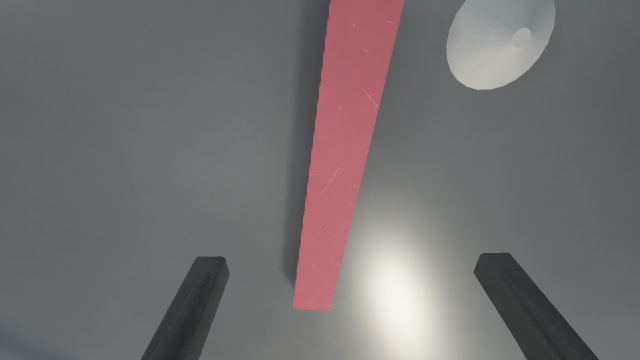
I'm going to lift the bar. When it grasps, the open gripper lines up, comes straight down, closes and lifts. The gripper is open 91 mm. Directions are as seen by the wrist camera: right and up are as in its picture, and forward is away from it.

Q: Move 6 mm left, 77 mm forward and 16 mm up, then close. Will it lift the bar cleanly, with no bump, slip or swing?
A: Yes

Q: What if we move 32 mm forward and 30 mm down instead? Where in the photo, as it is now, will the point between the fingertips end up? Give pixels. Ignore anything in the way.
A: (343, 305)

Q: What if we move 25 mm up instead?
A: (351, 197)

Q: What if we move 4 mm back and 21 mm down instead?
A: (352, 327)

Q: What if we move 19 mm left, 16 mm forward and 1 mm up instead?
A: (303, 249)

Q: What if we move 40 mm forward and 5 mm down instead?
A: (342, 249)

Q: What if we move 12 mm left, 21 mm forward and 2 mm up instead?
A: (319, 244)

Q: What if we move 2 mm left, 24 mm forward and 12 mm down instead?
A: (339, 272)

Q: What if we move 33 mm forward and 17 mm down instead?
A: (343, 278)
